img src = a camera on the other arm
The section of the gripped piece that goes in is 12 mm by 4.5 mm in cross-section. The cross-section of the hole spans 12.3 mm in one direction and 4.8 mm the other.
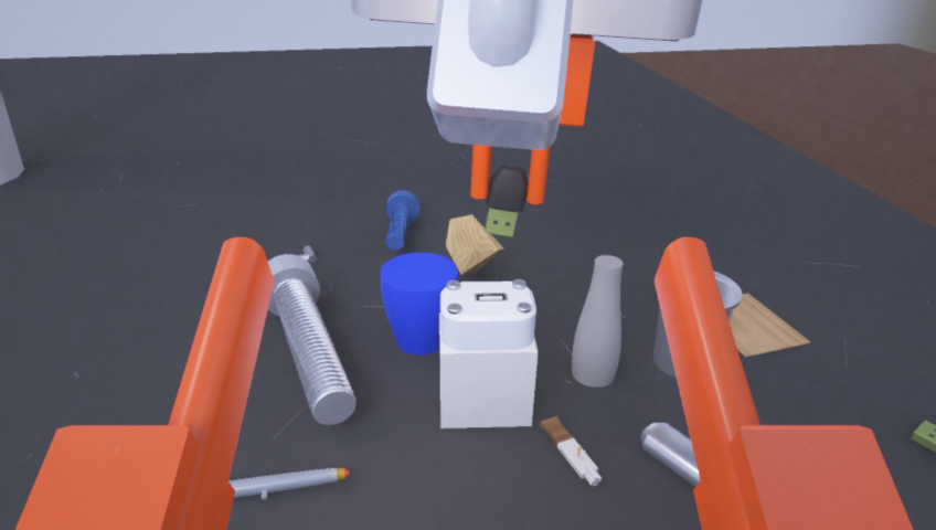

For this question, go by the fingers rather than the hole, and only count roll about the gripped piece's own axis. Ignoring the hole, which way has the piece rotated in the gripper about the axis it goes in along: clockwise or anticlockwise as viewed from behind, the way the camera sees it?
anticlockwise
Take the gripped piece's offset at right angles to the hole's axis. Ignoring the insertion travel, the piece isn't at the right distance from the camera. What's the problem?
It's too far from the camera.
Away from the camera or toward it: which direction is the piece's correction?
Toward the camera.
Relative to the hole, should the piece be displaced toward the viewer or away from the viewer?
Toward the viewer
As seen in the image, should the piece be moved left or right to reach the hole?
Left
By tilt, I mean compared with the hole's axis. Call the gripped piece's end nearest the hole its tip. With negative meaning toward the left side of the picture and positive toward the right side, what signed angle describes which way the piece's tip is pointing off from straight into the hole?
-9°
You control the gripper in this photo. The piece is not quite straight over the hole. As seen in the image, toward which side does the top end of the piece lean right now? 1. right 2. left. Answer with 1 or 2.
1
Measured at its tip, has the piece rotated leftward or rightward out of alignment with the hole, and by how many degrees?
Leftward, 9°
